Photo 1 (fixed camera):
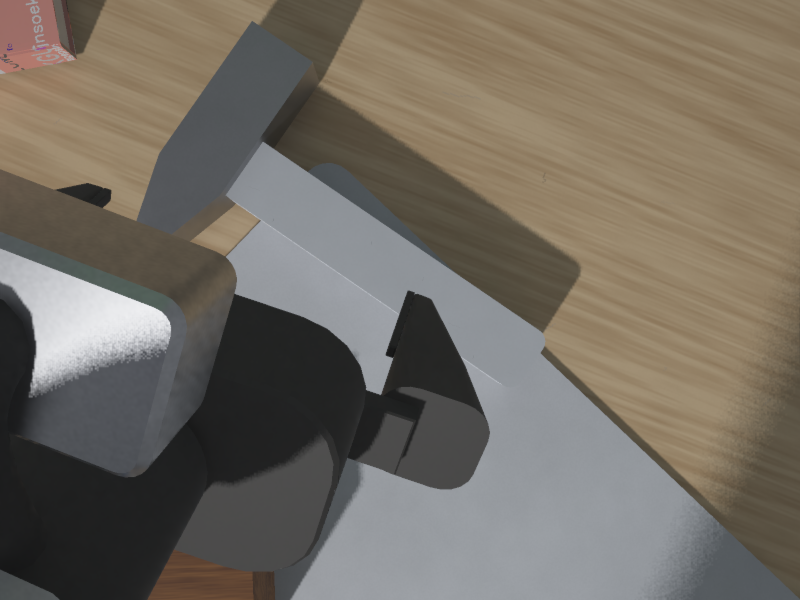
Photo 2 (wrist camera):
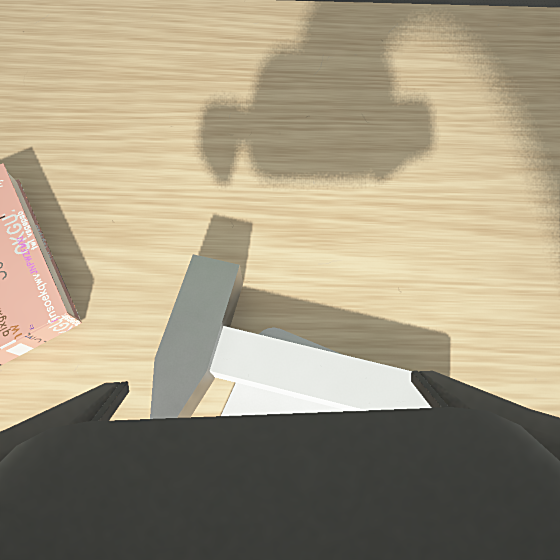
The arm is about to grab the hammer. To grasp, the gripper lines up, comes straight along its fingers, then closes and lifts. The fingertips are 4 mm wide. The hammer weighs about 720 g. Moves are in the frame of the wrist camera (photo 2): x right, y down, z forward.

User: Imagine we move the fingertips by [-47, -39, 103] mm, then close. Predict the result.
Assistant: It swings in the fingers, since they grip too far from its center of mass.

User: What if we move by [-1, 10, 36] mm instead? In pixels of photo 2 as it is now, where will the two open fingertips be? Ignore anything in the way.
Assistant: [158, 386] and [381, 378]

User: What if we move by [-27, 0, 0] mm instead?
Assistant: [51, 386] and [334, 375]

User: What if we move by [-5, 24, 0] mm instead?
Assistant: [115, 454] and [397, 442]

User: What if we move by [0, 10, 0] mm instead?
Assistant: [129, 414] and [410, 403]

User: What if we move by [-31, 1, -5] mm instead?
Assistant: [31, 392] and [324, 381]

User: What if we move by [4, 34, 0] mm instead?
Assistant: [141, 483] and [422, 470]

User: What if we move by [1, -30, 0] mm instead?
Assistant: [133, 301] and [414, 292]

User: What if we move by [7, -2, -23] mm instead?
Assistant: [123, 401] and [461, 388]
